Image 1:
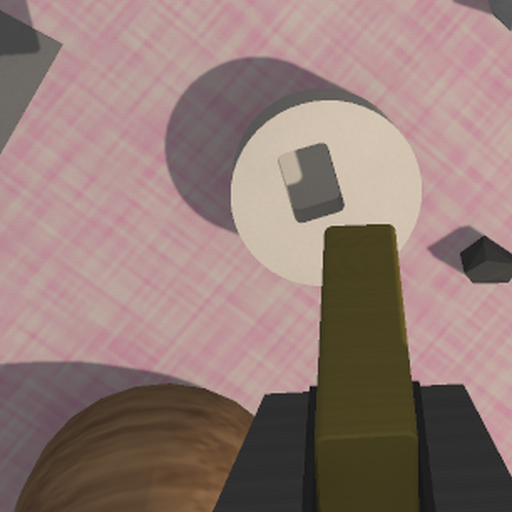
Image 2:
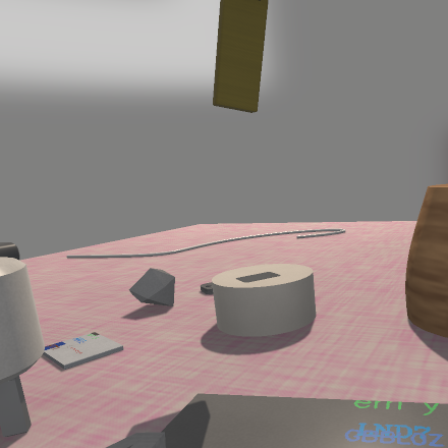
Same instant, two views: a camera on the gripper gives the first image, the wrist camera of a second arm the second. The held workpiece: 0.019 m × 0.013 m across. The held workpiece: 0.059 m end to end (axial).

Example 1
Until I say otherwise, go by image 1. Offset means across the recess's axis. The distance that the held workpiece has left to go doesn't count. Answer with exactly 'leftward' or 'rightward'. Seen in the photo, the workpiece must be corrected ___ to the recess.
leftward

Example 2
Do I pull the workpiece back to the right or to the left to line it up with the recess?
left

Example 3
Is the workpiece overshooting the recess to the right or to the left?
right

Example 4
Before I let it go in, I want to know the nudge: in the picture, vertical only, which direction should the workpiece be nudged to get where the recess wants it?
Down

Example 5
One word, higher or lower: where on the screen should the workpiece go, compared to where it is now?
lower

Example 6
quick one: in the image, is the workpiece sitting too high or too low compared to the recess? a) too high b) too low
a

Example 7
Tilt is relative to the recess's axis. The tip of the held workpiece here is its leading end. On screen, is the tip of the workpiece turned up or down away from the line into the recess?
up

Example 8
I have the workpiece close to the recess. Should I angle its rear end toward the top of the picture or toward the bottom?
Top

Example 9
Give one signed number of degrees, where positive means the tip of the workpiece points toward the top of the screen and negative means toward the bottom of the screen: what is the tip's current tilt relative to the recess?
11

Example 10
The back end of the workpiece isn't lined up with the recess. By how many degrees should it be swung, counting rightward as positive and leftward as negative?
+5°

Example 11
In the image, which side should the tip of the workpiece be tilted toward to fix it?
Left

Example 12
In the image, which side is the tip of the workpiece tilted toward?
Right

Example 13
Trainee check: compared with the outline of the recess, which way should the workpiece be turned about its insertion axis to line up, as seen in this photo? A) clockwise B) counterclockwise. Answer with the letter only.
B

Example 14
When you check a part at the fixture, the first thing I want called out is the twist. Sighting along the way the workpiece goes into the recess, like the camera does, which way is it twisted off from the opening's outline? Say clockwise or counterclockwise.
clockwise
